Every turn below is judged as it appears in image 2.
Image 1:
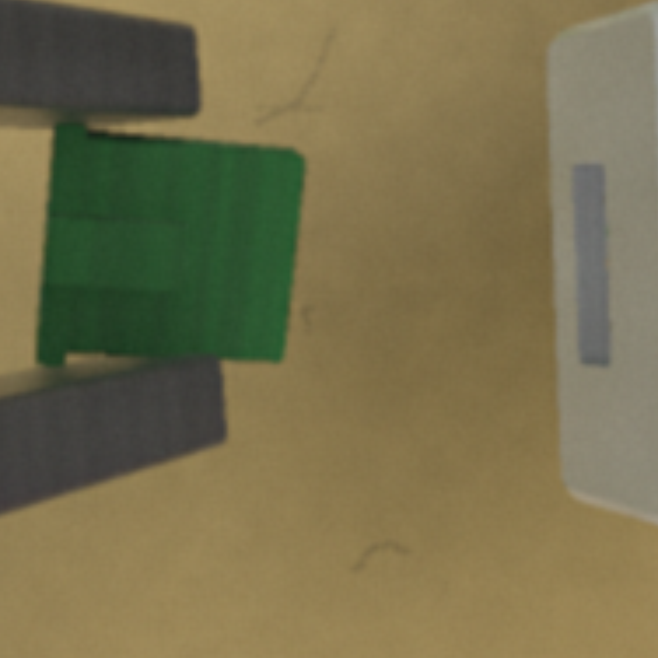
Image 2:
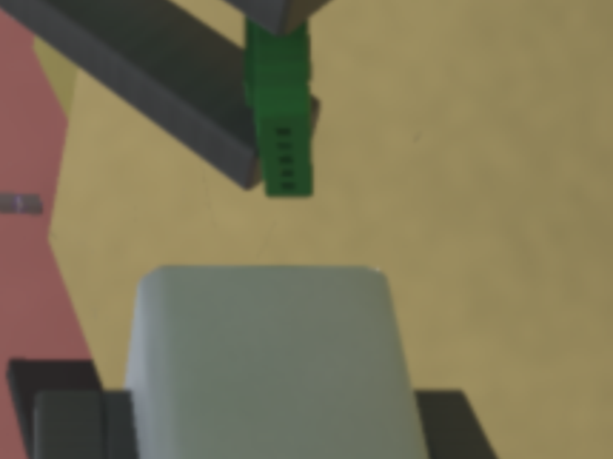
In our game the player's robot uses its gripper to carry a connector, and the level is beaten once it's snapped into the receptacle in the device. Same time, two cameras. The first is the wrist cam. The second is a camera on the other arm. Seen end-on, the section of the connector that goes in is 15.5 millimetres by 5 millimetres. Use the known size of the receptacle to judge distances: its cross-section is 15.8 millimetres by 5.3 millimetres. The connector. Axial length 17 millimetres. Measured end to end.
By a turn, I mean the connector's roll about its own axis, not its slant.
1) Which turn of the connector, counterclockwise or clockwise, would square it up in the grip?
clockwise
